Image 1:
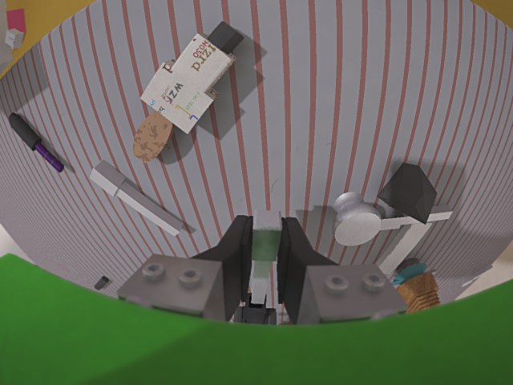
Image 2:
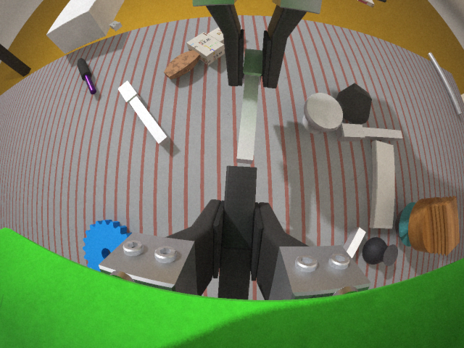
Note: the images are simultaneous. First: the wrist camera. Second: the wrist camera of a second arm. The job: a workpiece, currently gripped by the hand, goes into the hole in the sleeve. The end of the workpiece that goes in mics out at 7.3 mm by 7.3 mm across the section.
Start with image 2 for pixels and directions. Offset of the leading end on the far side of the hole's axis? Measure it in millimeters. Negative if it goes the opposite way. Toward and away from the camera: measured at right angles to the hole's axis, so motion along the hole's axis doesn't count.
0.8
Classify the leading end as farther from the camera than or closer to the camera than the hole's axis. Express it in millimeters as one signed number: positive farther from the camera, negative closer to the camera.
0.8
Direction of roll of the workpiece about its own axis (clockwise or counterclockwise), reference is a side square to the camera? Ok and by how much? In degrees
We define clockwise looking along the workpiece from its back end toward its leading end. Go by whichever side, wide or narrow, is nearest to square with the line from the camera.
Unclear from this view: somewhere between 17° clockwise and 13° counterclockwise. A closer look or another angle would help.
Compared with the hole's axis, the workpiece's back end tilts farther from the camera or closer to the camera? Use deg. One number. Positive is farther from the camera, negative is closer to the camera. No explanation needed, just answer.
-1
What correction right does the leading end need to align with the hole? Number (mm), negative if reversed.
-1.0
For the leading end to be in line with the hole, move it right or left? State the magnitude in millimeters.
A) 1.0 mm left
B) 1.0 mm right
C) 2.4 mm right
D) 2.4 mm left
A
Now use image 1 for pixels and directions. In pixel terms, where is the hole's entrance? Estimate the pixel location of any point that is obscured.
(255, 302)
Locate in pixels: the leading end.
(257, 298)
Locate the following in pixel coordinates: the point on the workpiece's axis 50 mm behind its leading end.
(264, 247)
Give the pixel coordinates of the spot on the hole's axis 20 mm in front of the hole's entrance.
(256, 286)
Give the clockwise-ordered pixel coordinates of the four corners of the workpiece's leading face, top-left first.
(251, 292), (263, 293), (263, 303), (251, 303)
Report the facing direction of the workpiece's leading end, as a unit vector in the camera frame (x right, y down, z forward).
[-0.05, 0.79, 0.61]
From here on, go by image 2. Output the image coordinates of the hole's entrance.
(241, 169)
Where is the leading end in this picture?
(244, 161)
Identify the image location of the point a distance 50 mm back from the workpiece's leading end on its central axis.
(251, 75)
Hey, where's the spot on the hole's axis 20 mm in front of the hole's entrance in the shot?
(243, 129)
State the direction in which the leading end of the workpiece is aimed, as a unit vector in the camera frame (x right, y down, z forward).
[-0.11, 0.98, -0.19]
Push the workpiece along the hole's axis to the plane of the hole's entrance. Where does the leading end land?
(243, 170)
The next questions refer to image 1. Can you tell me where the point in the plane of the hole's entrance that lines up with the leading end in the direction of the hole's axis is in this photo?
(257, 301)
